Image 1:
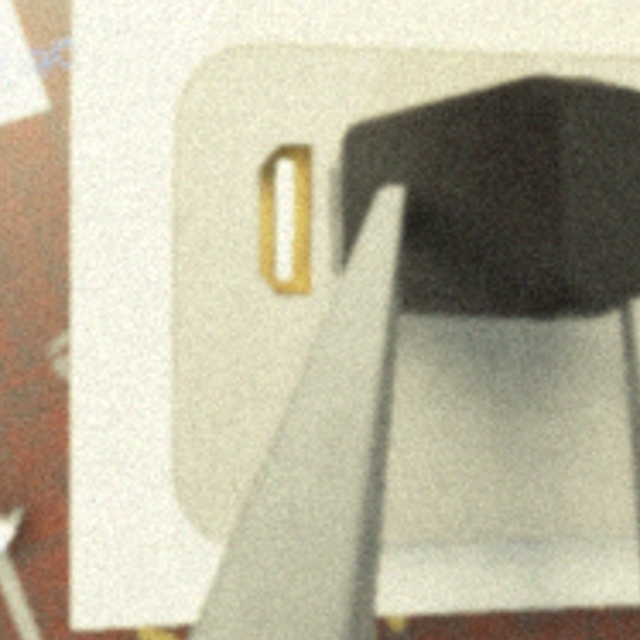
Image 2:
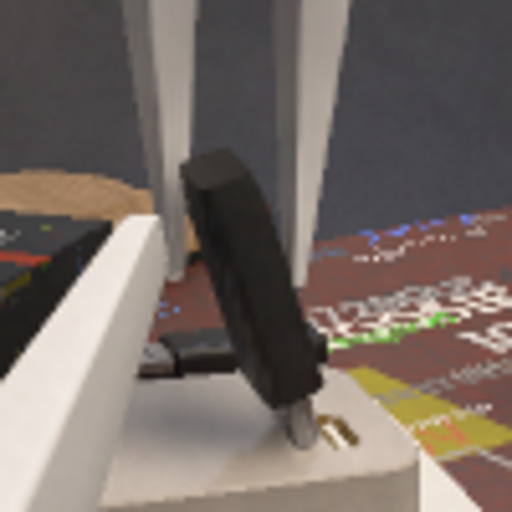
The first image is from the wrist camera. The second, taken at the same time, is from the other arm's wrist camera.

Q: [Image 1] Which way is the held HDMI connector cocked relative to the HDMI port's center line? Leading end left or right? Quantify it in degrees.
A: 17° left
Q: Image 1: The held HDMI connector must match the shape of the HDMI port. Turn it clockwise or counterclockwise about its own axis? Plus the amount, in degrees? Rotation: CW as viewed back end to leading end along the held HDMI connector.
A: 1° clockwise
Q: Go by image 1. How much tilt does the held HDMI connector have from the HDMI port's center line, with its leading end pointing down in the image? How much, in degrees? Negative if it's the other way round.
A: 3
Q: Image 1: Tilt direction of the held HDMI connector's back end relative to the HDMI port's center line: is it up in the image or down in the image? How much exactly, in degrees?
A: 3° up
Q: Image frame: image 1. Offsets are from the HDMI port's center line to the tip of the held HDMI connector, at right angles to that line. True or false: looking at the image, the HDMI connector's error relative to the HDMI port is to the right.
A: True
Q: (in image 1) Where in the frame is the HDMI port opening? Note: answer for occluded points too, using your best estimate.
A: [285, 220]
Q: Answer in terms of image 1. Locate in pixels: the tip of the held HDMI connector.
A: [350, 220]
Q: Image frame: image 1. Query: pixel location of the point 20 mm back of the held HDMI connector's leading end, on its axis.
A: [443, 210]
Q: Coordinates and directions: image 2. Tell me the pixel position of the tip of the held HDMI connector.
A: [299, 429]
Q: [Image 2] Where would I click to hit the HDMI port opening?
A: [336, 431]
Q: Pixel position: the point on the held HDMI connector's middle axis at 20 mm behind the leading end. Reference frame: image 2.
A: [263, 319]
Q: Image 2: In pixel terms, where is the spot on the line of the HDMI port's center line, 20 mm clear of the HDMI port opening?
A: [337, 311]
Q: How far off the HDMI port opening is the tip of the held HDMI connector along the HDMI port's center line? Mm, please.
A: 1.1 mm
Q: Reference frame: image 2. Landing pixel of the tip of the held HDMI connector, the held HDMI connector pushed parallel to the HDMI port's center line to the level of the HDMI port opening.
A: [299, 435]
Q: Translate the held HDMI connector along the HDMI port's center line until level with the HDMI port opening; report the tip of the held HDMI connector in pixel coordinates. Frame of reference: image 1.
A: [349, 220]
